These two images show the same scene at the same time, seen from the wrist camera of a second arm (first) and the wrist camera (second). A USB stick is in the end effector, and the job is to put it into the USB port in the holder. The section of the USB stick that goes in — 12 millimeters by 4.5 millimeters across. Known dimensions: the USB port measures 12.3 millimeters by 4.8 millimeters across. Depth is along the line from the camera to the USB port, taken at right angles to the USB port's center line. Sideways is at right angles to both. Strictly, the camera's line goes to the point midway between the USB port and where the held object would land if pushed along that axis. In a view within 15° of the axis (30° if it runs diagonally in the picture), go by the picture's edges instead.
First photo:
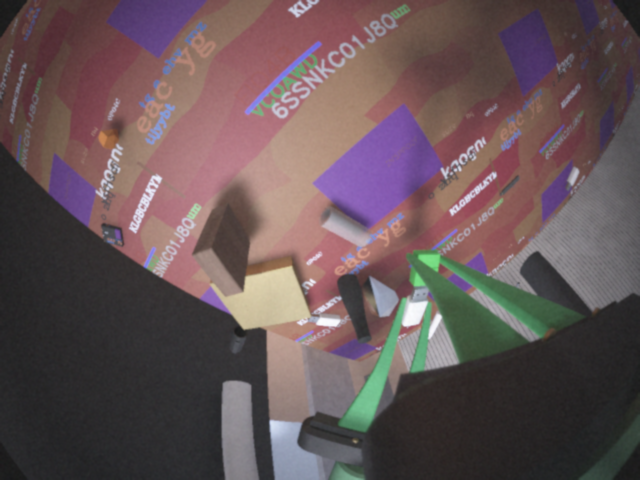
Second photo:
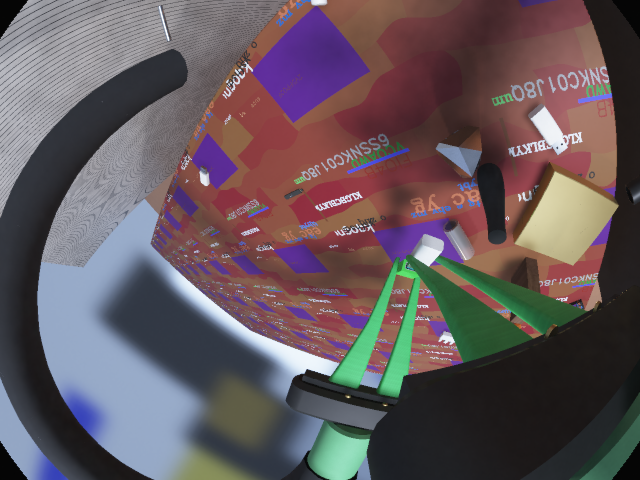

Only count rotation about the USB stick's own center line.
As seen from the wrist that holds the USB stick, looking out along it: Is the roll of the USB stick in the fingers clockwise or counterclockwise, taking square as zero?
Clockwise

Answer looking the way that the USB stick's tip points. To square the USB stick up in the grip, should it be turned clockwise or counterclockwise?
Counterclockwise

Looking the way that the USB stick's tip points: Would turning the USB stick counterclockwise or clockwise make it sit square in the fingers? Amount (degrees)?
Counterclockwise, 24.3 deg
